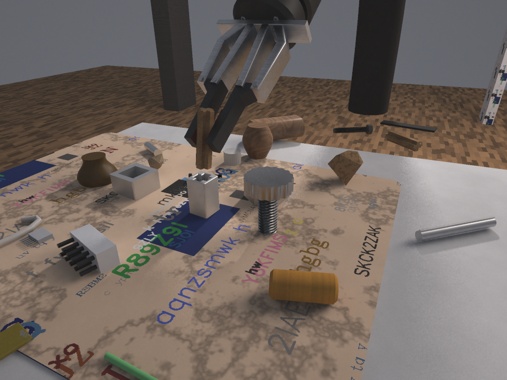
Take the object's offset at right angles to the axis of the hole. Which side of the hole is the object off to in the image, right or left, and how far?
Right, 1.8 mm
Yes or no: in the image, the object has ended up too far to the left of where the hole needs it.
No
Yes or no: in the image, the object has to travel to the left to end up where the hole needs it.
Yes
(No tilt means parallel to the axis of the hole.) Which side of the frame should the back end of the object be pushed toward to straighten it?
Left
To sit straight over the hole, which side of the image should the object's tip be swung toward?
Right
